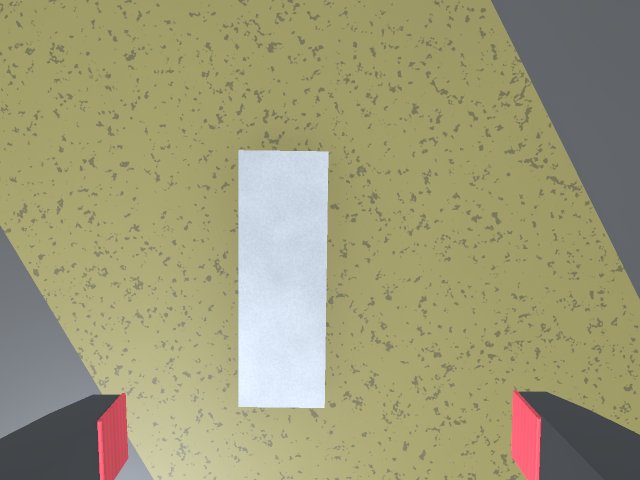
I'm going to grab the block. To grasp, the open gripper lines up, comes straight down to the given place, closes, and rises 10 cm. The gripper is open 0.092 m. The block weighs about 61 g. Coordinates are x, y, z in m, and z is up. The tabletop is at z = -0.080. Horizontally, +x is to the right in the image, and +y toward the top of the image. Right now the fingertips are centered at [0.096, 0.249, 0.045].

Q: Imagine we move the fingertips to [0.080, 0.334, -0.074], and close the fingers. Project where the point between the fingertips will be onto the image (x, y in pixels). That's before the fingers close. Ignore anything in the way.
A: [281, 110]

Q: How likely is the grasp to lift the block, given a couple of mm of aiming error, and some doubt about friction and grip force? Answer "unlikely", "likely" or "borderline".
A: unlikely
